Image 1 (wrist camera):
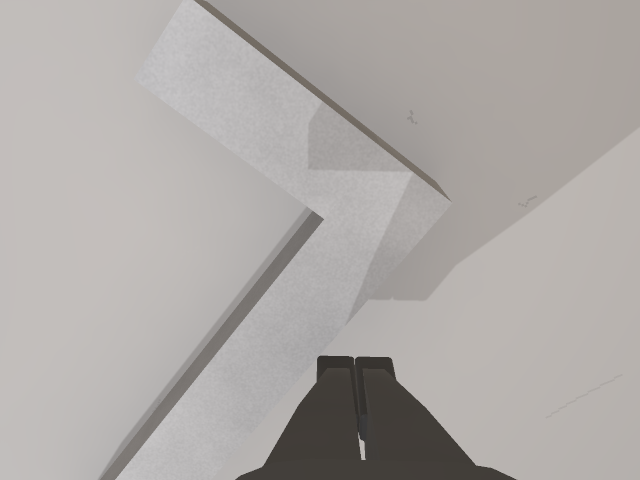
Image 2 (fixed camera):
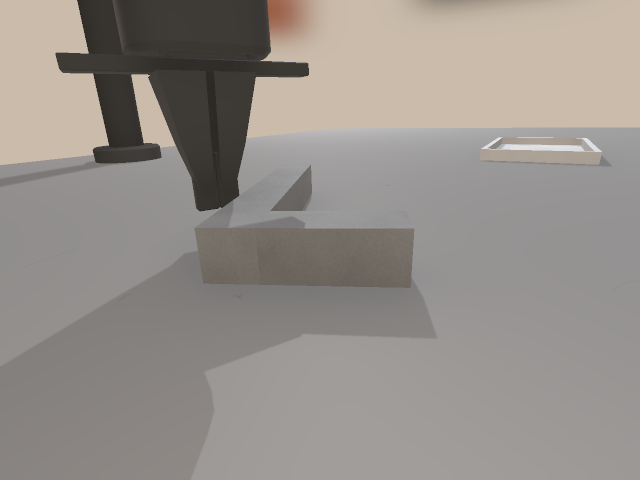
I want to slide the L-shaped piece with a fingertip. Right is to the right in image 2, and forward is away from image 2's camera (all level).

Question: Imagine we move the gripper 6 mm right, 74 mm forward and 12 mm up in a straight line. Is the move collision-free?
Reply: Yes
